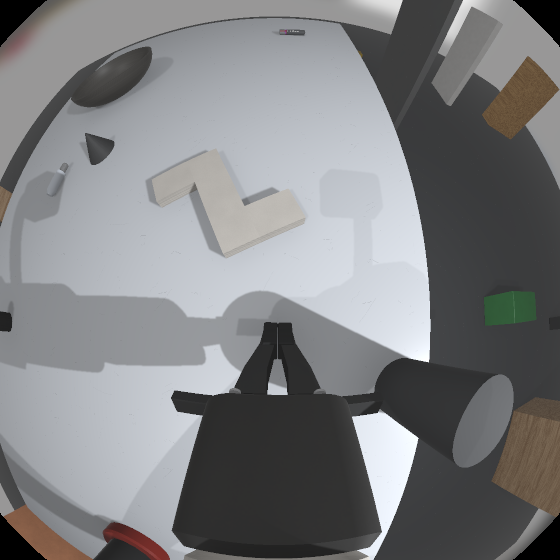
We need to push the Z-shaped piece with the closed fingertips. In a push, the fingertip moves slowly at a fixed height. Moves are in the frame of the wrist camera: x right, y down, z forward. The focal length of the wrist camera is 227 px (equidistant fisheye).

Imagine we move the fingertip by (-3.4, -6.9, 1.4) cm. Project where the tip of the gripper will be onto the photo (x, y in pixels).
(233, 233)

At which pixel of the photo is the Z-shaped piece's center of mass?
(219, 196)

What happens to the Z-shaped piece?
It slides along with almost no turn.

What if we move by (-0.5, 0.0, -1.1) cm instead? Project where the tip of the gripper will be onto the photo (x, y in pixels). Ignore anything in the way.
(269, 333)
